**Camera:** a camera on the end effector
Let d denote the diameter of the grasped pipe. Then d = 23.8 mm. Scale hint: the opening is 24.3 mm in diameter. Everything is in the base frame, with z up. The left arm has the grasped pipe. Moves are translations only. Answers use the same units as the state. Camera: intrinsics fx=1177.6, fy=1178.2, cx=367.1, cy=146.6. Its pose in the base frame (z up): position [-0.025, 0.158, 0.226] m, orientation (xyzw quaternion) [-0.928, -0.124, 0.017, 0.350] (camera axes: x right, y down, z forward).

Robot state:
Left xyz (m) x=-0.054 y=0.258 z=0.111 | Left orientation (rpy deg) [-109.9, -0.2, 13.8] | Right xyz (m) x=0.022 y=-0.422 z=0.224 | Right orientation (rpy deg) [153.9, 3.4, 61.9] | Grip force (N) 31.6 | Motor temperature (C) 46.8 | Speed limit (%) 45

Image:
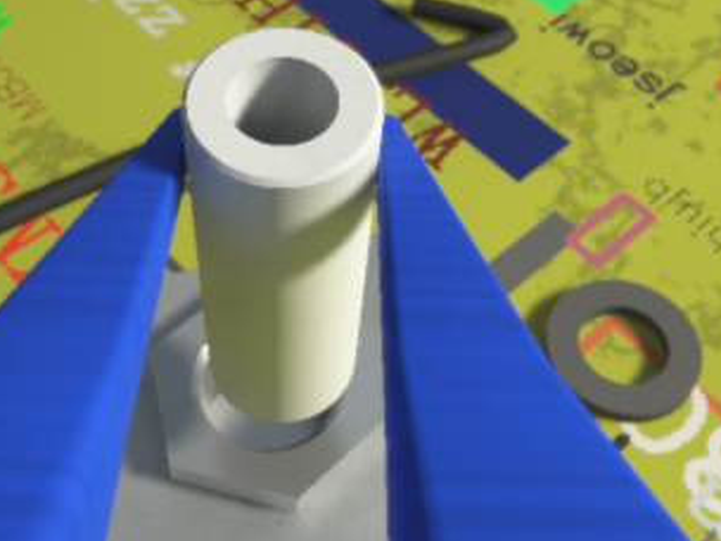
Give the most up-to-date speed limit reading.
45%
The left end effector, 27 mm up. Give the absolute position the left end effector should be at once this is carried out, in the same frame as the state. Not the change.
x=-0.054 y=0.258 z=0.138
